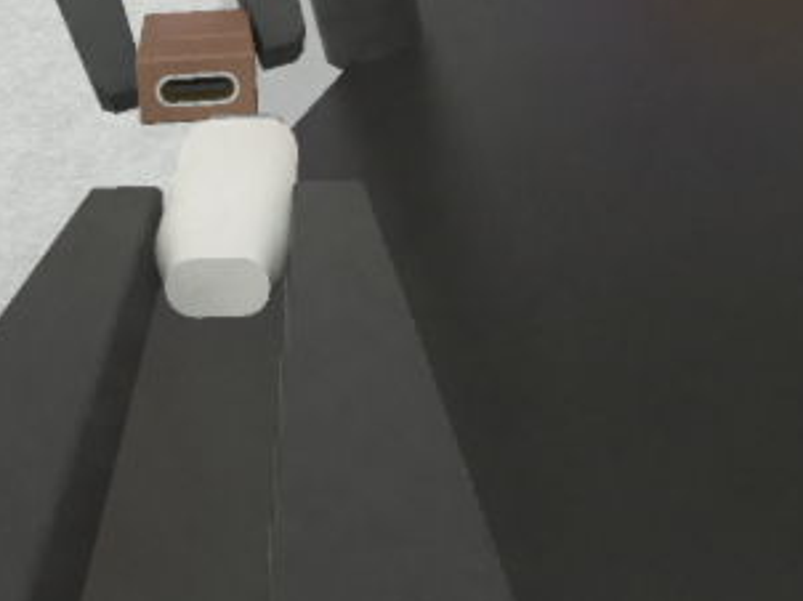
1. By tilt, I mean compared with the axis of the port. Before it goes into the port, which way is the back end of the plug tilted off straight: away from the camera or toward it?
The back end is tilted 3° away from the camera.

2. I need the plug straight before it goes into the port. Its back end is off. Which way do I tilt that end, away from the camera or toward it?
Toward the camera.

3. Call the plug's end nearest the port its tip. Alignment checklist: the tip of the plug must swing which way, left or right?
left

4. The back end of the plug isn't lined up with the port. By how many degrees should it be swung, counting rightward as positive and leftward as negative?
+6°

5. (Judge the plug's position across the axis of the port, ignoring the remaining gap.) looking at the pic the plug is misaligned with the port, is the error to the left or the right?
to the right

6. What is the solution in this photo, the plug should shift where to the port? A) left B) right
A
